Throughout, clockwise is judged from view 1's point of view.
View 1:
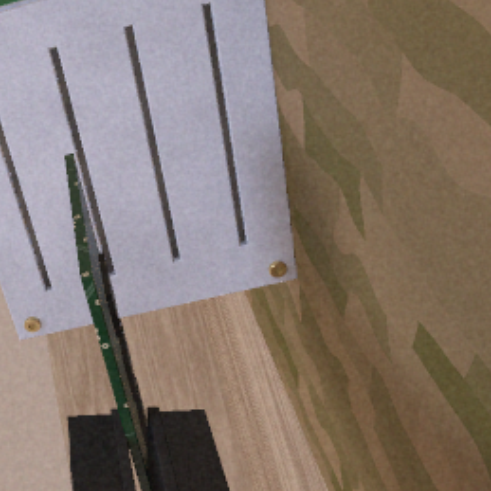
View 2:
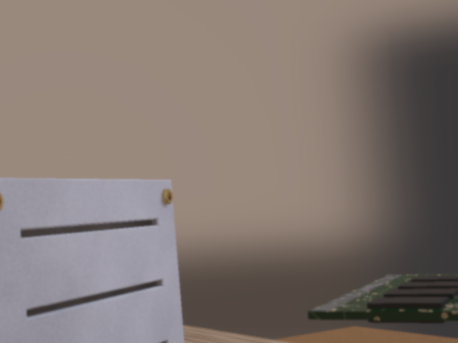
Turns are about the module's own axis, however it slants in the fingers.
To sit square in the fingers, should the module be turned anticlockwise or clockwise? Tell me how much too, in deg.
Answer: Clockwise, 11.4°
